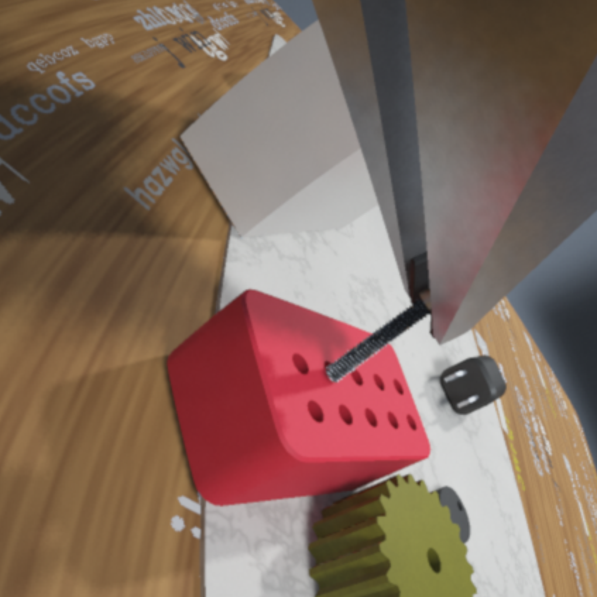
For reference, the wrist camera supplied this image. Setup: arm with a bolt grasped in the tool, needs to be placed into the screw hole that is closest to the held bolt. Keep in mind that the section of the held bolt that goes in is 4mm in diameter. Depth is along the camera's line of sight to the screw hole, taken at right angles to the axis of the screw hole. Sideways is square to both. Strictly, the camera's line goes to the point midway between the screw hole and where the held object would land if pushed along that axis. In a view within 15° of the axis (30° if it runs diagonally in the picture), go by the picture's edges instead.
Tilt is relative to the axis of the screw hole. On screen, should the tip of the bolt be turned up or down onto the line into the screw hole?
up
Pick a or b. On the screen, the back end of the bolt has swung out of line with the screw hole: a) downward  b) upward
b
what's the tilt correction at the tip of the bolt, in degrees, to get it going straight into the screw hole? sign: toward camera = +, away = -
-7°
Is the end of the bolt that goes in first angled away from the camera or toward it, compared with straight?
toward
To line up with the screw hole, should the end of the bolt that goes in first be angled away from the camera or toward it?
away
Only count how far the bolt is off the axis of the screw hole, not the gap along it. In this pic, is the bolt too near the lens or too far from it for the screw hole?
Too near
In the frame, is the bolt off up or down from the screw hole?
down
